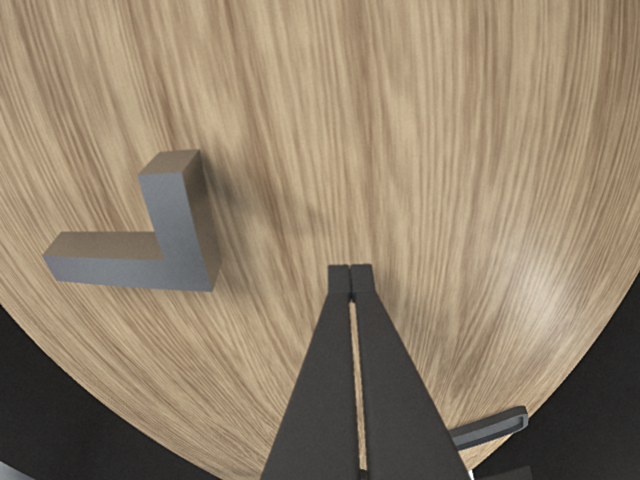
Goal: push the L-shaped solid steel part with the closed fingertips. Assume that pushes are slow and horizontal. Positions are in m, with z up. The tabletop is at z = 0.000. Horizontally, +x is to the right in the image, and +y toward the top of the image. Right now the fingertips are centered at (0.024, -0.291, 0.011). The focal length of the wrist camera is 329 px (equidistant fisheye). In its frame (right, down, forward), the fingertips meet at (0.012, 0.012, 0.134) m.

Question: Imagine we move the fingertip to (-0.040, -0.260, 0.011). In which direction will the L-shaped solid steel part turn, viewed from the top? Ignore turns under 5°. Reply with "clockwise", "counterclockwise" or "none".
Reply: counterclockwise

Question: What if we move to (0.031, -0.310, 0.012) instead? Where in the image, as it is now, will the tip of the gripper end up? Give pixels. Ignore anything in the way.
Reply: (362, 301)

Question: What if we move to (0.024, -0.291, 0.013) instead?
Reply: (349, 274)

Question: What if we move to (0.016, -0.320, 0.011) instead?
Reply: (328, 313)

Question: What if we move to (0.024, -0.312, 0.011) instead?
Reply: (346, 302)
